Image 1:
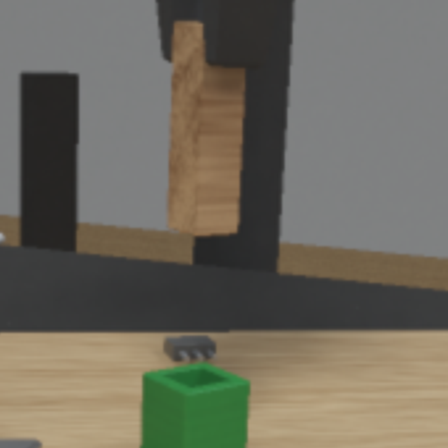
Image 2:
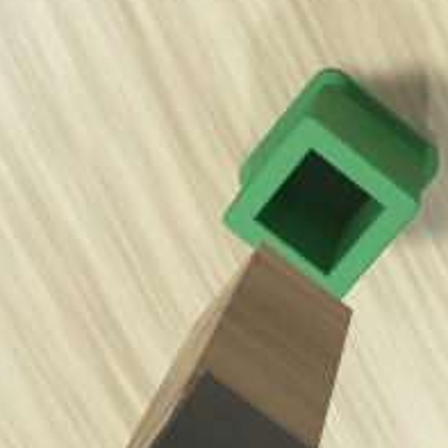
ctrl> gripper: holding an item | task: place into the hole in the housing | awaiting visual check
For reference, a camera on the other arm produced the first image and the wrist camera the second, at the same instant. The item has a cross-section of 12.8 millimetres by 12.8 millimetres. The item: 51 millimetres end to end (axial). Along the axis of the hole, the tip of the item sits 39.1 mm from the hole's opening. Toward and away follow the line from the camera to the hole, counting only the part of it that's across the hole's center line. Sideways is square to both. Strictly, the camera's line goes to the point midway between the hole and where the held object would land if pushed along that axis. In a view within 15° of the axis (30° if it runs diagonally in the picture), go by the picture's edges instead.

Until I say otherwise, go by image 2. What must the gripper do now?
It's lined up and straight, so guide it straight in.
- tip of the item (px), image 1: (201, 230)
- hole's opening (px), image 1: (196, 376)
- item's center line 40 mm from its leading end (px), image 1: (208, 70)
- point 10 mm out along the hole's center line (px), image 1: (198, 340)
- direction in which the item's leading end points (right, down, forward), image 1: [-0.07, 0.97, 0.23]
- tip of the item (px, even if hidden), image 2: (273, 315)
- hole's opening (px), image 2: (319, 213)
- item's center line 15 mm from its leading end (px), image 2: (250, 370)
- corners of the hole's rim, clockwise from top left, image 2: (311, 148), (385, 207), (327, 276), (254, 218)
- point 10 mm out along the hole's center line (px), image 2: (310, 235)
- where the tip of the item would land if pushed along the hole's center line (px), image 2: (317, 212)
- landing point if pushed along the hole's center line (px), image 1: (195, 377)
